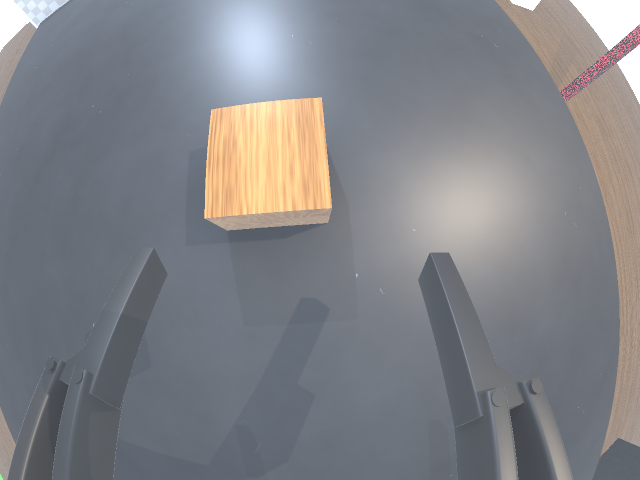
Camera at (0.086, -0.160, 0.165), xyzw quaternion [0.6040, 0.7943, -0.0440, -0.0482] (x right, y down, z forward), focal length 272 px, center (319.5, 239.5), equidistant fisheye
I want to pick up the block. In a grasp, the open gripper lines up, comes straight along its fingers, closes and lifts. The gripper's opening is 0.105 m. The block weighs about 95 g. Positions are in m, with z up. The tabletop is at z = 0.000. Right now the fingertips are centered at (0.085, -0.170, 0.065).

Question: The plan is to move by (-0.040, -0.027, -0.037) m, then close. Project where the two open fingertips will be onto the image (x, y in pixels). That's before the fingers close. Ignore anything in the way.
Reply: (179, 184) and (364, 184)

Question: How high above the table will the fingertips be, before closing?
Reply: 0.028 m

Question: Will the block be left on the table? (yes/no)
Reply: no
